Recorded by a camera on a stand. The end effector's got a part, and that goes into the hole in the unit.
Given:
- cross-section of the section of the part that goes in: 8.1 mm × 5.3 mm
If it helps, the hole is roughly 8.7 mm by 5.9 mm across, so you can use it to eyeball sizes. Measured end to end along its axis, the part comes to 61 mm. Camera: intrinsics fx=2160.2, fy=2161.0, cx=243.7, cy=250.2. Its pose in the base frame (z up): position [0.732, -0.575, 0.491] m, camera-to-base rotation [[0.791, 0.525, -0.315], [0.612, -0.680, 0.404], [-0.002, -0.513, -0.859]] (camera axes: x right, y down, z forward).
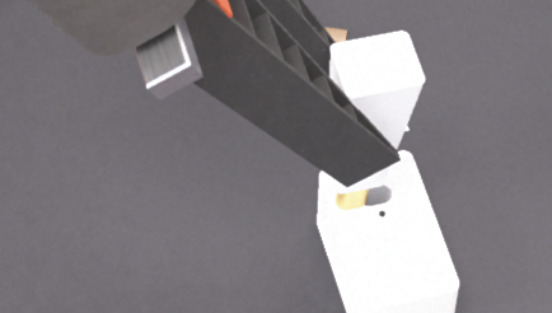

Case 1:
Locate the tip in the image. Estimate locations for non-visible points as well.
x=350, y=201
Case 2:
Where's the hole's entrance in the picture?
x=375, y=194
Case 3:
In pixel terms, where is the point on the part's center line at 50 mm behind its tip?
x=372, y=90
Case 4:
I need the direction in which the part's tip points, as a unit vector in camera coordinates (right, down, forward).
[-0.06, 0.50, 0.86]
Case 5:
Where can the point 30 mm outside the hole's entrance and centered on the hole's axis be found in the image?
x=381, y=129
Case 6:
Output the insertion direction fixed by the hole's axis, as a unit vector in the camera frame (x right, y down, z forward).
[0.00, 0.51, 0.86]
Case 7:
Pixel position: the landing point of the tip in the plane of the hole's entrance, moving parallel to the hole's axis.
x=350, y=202
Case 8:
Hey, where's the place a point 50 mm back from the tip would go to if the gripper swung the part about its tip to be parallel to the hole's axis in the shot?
x=359, y=88
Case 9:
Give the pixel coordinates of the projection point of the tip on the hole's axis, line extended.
x=375, y=194
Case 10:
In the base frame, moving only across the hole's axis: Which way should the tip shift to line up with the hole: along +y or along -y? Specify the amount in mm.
+y, 6 mm
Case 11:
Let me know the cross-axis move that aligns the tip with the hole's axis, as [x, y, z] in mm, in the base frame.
[3.7, 5.7, 0.0]
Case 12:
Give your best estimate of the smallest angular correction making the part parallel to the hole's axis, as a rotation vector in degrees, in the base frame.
[2, -3, 0]
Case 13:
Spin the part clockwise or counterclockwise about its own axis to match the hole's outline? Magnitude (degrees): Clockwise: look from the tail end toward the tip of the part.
0°
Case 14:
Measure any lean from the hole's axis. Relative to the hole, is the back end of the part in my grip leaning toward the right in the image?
Yes
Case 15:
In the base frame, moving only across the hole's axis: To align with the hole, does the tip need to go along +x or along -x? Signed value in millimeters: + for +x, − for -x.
+4
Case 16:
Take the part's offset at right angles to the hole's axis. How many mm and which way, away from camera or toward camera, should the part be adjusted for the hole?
3 mm away from the camera.
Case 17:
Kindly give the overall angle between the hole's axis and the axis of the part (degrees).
4°
